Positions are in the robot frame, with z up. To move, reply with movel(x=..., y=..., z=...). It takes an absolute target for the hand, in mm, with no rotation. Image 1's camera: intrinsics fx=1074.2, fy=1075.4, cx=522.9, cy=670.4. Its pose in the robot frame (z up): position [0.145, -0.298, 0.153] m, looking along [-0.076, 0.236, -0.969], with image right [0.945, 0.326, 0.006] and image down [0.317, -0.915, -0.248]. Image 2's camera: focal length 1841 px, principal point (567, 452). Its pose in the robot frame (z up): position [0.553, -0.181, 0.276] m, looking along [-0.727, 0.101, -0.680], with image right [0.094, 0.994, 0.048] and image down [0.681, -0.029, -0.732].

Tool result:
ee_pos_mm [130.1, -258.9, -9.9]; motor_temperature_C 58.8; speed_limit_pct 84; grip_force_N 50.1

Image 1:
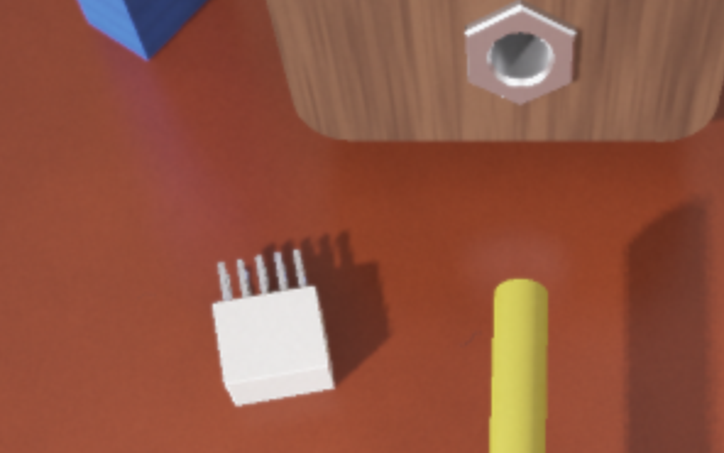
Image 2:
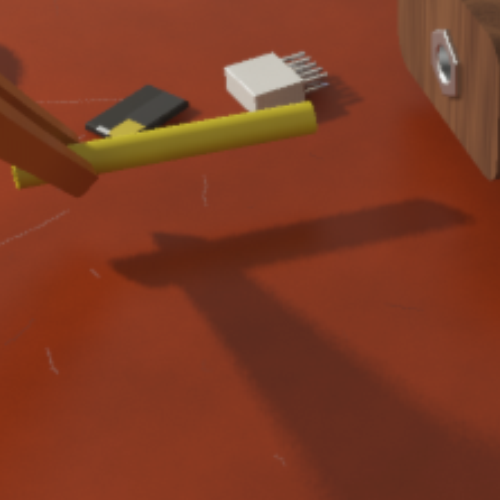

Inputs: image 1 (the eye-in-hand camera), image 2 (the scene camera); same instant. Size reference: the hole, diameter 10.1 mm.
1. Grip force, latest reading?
50.1 N
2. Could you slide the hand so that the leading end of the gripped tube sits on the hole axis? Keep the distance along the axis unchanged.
movel(x=129.9, y=-259.0, z=-1.0)
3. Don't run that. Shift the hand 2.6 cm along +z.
movel(x=130.1, y=-258.9, z=16.1)
